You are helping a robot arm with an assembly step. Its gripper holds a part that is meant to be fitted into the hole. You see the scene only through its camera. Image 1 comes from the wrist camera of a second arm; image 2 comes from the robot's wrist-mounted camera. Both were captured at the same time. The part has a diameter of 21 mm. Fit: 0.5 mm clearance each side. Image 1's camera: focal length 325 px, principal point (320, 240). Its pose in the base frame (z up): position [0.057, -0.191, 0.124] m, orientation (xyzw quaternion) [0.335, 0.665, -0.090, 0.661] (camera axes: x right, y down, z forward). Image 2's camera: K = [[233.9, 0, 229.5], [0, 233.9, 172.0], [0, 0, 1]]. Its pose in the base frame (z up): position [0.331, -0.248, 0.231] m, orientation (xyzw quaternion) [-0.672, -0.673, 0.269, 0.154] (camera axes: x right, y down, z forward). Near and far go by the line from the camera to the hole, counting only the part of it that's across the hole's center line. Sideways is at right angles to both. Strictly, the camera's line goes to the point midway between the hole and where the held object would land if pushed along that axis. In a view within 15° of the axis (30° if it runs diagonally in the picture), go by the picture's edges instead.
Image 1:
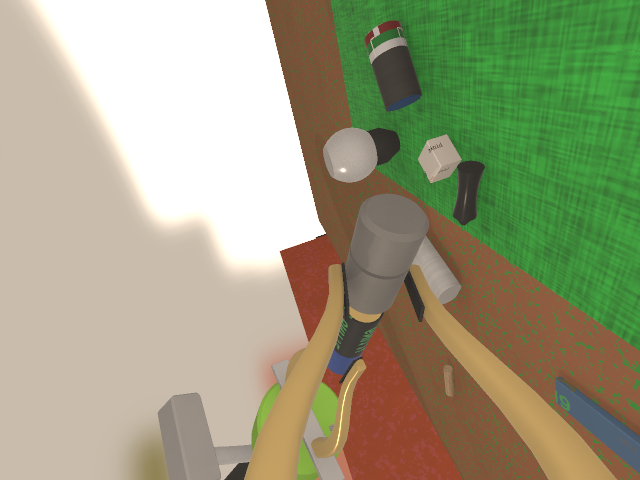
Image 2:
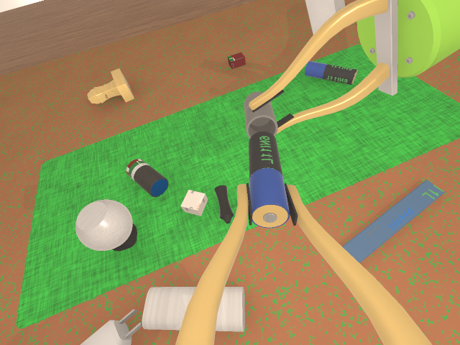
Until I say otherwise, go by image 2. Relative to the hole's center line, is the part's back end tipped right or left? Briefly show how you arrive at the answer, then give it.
Tip at (262, 143)
50 mm back along its center line: (267, 190)
If it were straight, that would be at (270, 190)
The difference has a component of 3.6 px left
At about 1.69 px/mm, that's 3.6 / 1.69 = 2.1 mm
Its back end leans asin(2.1 / 50) = 2° that way, so its tip points right
Answer: left
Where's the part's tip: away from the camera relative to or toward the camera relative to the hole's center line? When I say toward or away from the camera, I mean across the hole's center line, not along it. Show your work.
Image 2: tip at (262, 143), hole at (262, 129)
Image 1: tip at (364, 305), hole at (367, 290)
Let g be the gap along the axis, d the offset away from image 2's camera, and s the offset to the right in image 2
s ≈ -1.6 mm
In image 2 it looks 10.0 mm out along the axis: 0.52 g + 0.85 d + 0.01 s = 10.0
In image 1 it looks 7.4 mm out along the axis: 0.61 g - 0.46 d + 0.65 s = 7.4
Solving: g = 15.5 mm, d = 2.3 mm
Answer: away
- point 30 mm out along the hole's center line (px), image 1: (355, 323)
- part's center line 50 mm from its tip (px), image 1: (345, 346)
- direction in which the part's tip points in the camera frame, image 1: [0.12, -0.66, -0.74]
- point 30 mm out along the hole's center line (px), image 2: (266, 151)
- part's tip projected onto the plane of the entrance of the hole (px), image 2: (260, 132)
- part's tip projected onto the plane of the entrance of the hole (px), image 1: (370, 287)
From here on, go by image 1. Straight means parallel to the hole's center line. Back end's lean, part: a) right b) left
b
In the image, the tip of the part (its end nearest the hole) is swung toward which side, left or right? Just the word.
right
